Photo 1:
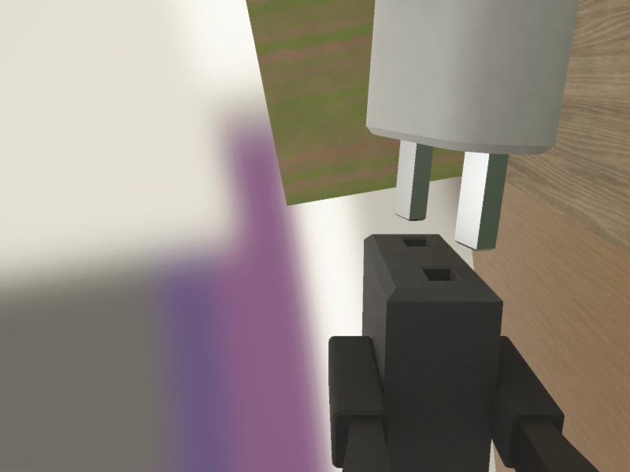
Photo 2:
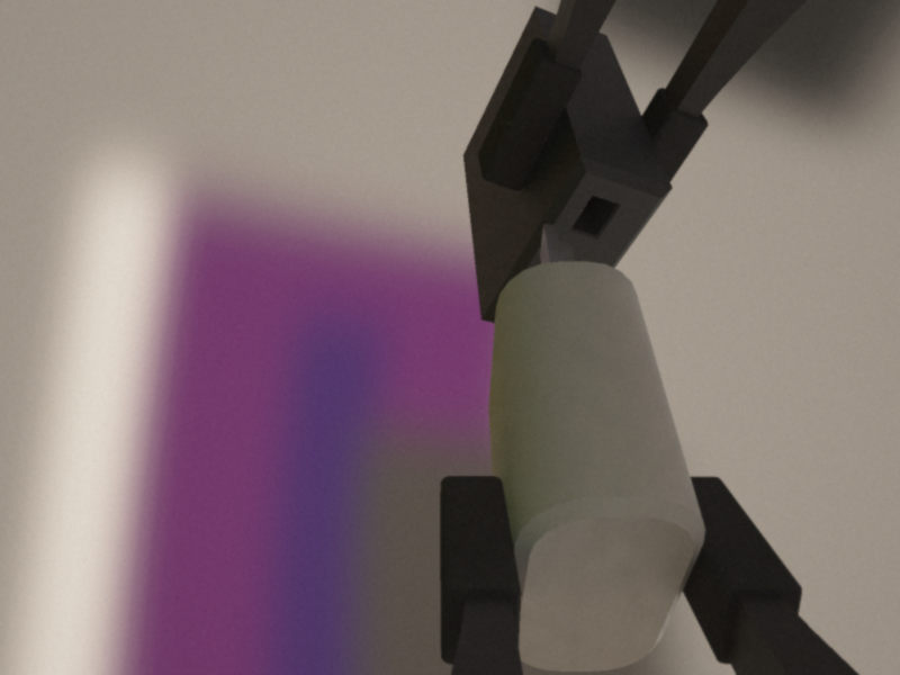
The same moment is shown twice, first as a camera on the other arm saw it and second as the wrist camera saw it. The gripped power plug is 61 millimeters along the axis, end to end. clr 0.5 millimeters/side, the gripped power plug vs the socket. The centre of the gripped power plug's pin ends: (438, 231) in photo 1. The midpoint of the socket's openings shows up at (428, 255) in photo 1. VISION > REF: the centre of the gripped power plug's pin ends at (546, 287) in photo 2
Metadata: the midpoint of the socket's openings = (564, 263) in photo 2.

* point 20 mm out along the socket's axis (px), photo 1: (433, 149)
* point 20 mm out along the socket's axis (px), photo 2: (583, 341)
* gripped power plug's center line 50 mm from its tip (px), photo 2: (584, 525)
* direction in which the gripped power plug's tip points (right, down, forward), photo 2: [-0.01, -0.68, 0.73]
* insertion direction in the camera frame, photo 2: [-0.05, -0.71, 0.70]
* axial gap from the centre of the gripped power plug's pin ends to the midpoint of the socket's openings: 4.1 mm
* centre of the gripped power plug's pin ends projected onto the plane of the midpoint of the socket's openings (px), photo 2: (543, 273)
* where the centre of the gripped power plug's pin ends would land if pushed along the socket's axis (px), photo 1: (437, 251)
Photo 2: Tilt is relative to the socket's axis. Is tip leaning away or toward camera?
away
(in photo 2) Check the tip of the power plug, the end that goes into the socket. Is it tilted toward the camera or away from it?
Away from it
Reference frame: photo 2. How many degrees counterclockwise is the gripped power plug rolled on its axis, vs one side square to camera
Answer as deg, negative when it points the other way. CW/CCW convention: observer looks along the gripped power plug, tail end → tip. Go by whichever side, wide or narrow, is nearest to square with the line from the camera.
-13
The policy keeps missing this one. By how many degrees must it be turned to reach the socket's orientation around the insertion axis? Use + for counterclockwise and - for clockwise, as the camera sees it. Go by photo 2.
-21°
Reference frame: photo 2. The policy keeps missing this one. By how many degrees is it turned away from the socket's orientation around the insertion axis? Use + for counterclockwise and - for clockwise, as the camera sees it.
21°
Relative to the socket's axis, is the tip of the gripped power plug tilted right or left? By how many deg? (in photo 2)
right, 1°
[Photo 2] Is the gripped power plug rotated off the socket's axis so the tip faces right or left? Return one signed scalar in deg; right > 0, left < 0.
1
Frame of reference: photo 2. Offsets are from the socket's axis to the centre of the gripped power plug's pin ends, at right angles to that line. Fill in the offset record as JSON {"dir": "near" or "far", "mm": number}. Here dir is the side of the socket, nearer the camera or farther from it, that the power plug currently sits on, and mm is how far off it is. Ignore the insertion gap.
{"dir": "far", "mm": 1.2}
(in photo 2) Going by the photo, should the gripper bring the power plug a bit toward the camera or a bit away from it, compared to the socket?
A bit toward the camera, 1.2 mm.
